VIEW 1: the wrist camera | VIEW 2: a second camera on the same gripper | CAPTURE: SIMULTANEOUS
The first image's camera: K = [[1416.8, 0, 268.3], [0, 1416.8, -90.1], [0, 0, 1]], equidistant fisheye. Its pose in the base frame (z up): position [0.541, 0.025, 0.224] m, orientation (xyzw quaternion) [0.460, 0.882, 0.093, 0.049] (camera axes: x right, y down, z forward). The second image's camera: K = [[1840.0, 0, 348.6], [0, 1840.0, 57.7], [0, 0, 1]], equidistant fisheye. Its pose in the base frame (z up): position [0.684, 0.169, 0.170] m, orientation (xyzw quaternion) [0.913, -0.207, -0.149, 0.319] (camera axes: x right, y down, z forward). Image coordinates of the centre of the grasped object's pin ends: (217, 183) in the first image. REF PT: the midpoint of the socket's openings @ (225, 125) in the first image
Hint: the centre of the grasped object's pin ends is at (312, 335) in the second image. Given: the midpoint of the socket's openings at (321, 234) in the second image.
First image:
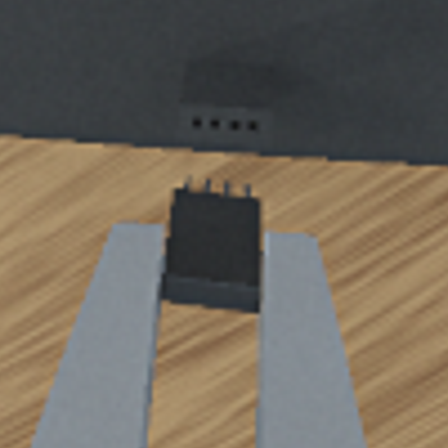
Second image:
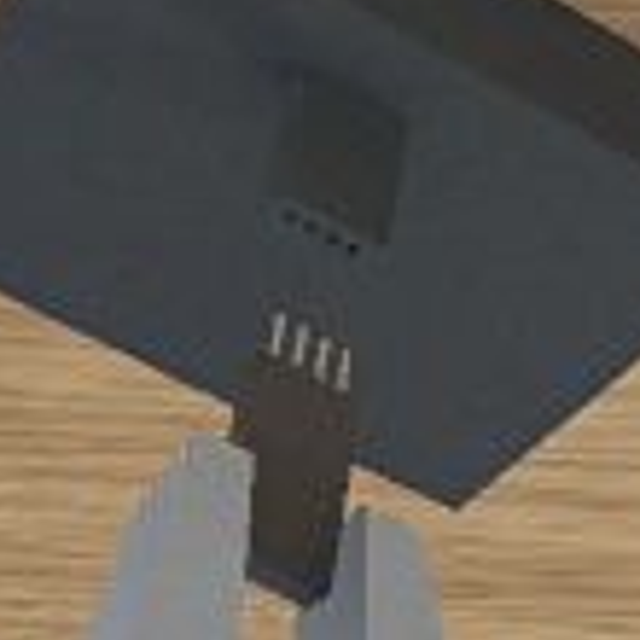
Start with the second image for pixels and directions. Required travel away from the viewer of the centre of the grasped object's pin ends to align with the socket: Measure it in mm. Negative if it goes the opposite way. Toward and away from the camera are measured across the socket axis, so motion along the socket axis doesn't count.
2
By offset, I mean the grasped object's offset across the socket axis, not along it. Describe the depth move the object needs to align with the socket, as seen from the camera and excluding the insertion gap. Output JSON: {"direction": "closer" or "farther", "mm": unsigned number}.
{"direction": "farther", "mm": 2}
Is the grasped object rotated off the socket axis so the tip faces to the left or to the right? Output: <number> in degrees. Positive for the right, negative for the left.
0
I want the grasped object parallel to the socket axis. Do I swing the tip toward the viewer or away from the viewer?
toward
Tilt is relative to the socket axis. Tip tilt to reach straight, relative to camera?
3° toward the camera.
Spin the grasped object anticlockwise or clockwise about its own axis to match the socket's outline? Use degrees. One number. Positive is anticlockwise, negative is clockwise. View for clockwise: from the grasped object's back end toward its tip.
4
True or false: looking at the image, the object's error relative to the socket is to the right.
True
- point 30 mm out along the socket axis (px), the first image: (217, 214)
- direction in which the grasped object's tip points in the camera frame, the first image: [-0.01, -0.25, 0.97]
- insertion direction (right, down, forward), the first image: [0.00, -0.21, 0.98]
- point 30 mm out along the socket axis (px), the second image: (272, 467)
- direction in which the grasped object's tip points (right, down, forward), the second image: [0.13, -0.61, 0.78]
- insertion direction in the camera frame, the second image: [0.14, -0.64, 0.75]
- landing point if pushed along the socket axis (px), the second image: (335, 223)
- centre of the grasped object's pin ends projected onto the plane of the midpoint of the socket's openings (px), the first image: (221, 140)
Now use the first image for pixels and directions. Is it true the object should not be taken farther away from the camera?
Yes
